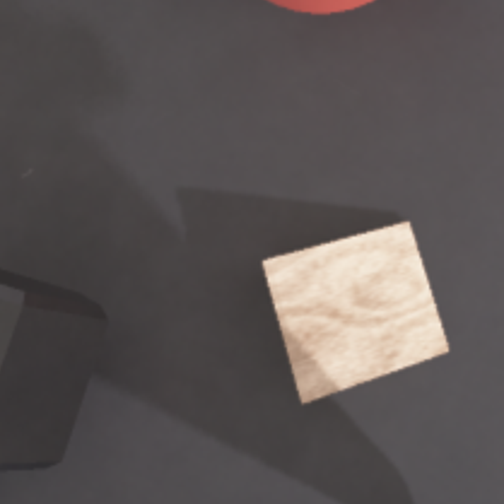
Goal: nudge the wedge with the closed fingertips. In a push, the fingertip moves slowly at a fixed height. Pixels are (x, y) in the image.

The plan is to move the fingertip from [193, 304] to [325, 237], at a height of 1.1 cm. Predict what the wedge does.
It slides, and turns clockwise by about 45° (seen from above).
